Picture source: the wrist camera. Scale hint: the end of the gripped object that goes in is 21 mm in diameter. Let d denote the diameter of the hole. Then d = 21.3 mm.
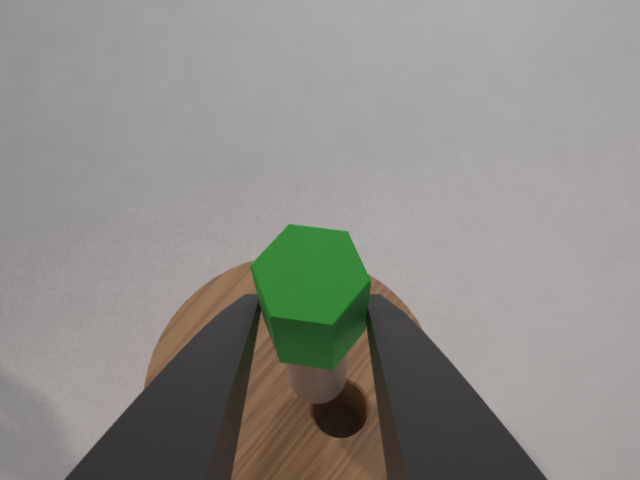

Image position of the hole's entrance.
(340, 408)

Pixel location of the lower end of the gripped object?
(317, 376)

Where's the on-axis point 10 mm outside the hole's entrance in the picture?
(341, 403)

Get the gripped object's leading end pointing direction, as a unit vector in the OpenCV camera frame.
[0.02, 0.48, 0.88]

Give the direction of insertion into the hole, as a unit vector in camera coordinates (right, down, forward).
[0.00, 0.42, 0.91]

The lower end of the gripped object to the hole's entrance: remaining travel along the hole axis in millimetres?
Unclear when looking along the axis: probably 0 to 22 mm. A look from the side would settle it.

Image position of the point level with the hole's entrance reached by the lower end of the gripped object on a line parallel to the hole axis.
(317, 384)

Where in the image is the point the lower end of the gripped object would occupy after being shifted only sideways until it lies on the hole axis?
(341, 401)

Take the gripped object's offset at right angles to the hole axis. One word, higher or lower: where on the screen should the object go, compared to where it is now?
lower

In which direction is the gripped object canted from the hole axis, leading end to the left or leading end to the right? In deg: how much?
right, 1°

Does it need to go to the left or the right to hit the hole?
right

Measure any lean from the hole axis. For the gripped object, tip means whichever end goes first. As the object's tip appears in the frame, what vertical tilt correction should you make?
Tip tilted up

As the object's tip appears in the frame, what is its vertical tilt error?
Tip tilted down
